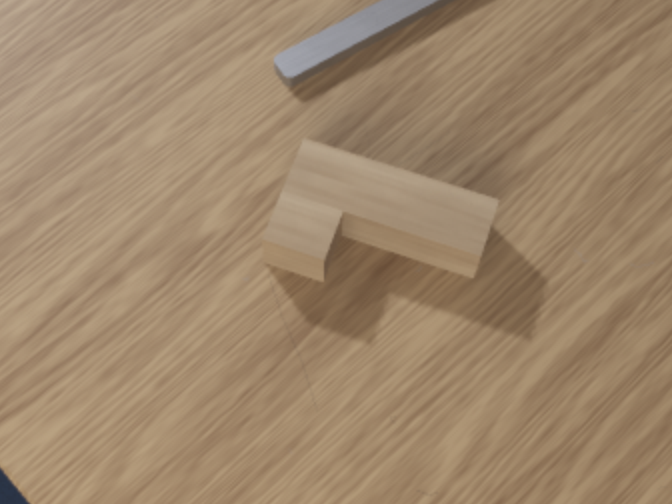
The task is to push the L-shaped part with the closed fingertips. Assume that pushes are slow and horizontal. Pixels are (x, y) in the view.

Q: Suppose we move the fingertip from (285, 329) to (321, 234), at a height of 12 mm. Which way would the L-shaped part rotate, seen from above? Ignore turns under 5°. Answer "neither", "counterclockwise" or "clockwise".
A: clockwise
